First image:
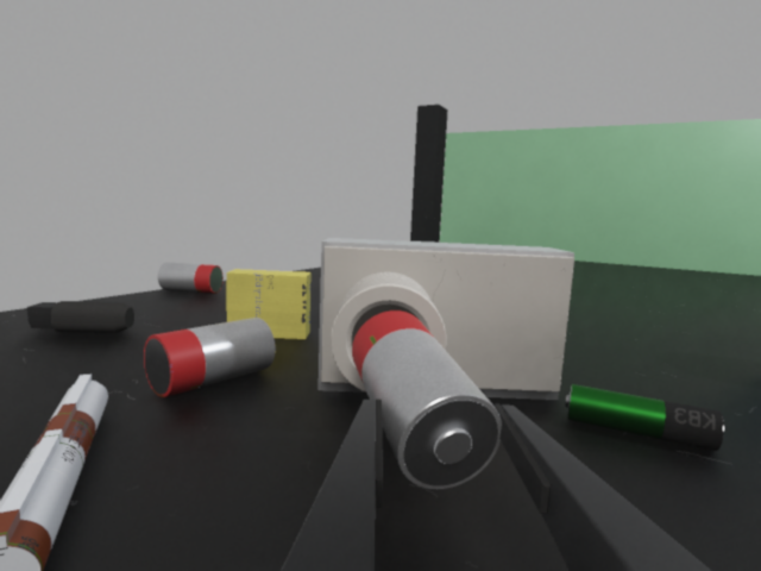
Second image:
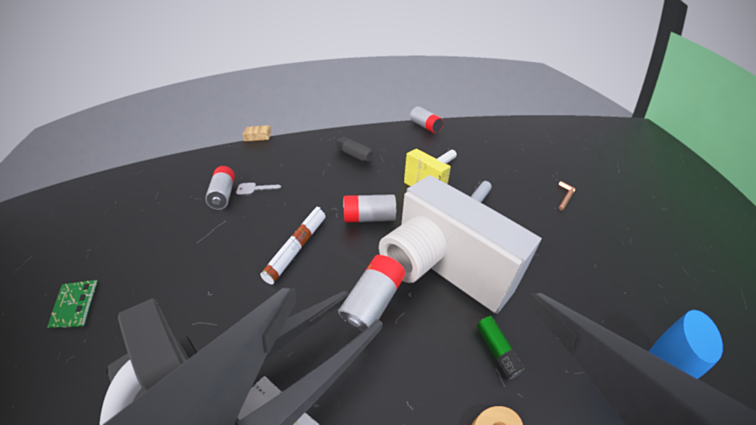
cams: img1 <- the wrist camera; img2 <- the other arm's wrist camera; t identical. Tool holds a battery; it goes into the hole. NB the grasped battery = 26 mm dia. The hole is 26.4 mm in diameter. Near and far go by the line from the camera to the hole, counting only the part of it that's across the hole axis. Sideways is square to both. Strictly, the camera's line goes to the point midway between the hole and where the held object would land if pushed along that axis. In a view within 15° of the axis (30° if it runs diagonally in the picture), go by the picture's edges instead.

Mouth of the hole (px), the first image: (388, 342)
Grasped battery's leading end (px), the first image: (390, 346)
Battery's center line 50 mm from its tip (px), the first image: (452, 444)
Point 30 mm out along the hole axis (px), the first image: (391, 371)
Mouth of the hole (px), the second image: (397, 260)
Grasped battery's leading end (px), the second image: (389, 266)
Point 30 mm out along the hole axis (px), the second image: (369, 282)
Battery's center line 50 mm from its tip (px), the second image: (354, 321)
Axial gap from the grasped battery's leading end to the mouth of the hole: 9.1 mm
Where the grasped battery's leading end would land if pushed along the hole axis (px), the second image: (398, 259)
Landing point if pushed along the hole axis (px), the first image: (389, 339)

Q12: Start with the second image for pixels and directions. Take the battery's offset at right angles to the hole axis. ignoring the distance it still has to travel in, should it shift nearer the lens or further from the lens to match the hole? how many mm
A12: further from the lens, 1.0 mm

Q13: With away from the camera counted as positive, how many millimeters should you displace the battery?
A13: 1.0 mm

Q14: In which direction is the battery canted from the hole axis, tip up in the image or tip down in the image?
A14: Up

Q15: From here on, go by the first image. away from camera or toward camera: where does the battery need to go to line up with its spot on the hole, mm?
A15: away from camera, 1.0 mm

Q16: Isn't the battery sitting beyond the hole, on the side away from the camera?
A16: No
